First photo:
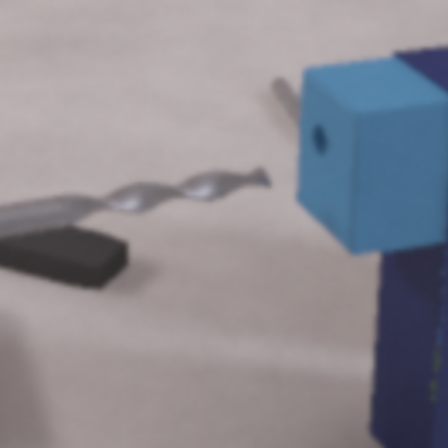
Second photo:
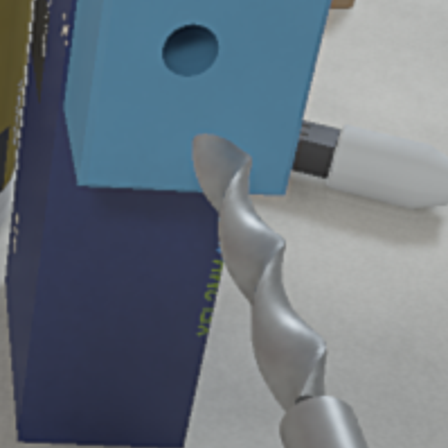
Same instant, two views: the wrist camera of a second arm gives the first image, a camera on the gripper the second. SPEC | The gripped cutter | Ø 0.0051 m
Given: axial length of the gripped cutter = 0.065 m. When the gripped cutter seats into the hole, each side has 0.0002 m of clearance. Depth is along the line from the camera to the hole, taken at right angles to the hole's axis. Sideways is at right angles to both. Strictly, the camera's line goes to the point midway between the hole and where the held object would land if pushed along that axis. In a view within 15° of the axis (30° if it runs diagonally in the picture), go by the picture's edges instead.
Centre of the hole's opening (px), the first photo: (320, 140)
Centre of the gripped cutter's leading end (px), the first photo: (265, 177)
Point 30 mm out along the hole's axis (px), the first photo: (153, 163)
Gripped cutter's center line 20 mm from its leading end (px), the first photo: (153, 195)
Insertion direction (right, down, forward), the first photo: [0.94, -0.09, 0.32]
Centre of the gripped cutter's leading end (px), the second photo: (217, 148)
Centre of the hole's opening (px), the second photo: (190, 50)
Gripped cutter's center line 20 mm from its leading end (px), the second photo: (264, 279)
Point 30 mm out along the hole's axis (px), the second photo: (257, 219)
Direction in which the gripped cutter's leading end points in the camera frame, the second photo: [-0.01, -0.56, 0.83]
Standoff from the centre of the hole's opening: 10.5 mm
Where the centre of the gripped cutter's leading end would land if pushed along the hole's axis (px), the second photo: (197, 95)
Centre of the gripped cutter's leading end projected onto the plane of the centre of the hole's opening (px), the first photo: (322, 169)
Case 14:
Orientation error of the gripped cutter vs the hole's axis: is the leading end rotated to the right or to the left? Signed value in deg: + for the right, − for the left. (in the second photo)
0.6
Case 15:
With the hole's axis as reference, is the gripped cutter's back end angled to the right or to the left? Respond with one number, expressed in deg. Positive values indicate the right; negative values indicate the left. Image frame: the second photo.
-0.6
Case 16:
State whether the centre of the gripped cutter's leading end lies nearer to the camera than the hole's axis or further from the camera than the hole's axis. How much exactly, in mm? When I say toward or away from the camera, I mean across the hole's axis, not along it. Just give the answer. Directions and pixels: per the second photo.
4.8 mm further
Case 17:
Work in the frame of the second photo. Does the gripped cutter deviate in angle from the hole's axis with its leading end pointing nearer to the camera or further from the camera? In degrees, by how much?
1.1° nearer
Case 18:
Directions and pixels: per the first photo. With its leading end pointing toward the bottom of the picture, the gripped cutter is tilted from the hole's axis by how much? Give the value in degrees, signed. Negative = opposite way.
-1.2
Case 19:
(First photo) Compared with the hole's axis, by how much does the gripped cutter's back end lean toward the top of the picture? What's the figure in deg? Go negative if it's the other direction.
-1.2
